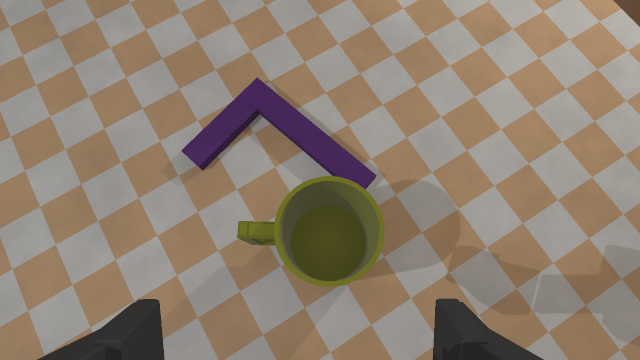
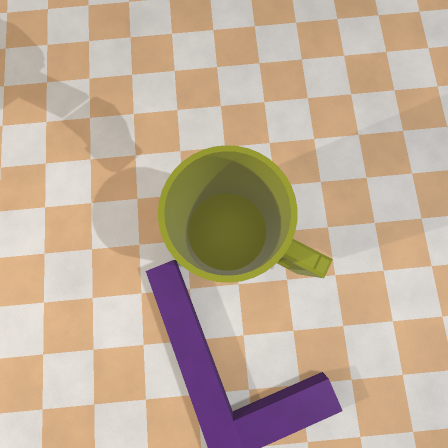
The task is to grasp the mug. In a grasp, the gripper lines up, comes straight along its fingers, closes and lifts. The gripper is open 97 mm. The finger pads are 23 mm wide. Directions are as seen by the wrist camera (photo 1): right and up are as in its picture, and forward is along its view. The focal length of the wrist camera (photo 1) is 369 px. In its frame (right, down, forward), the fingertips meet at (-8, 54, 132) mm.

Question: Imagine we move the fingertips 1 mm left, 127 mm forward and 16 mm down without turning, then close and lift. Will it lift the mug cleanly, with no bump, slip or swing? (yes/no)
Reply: no
